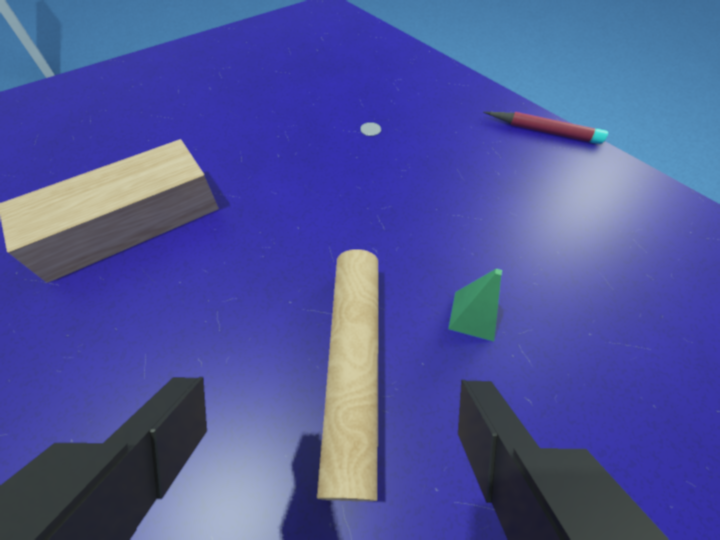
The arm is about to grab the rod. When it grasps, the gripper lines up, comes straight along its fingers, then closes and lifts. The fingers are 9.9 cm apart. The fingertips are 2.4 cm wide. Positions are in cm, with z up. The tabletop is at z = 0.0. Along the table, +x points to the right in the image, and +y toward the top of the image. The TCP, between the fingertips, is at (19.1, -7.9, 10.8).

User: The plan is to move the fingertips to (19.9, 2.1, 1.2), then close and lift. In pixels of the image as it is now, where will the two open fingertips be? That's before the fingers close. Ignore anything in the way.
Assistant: (290, 301) and (420, 303)

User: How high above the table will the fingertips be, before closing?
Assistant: 1.2 cm

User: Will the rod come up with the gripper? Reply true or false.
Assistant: true
